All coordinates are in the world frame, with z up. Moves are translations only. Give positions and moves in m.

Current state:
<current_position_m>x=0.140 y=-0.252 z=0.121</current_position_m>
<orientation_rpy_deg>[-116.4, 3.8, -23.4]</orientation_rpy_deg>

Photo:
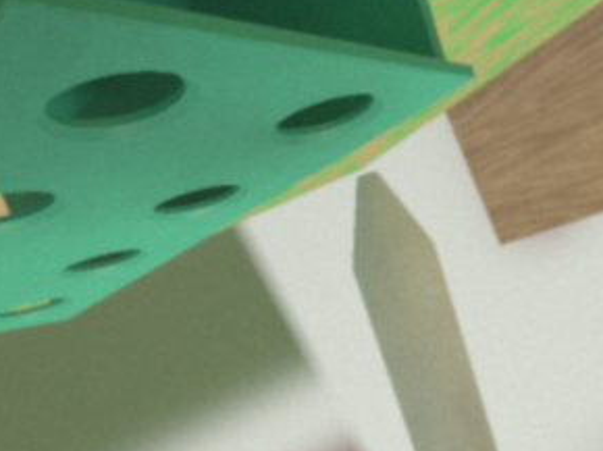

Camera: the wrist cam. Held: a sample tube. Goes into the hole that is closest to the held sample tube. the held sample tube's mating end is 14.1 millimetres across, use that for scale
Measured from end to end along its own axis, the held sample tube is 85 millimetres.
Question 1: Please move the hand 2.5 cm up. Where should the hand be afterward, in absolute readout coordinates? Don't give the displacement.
x=0.140 y=-0.252 z=0.146
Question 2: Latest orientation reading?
[-116.4, 3.8, -23.4]
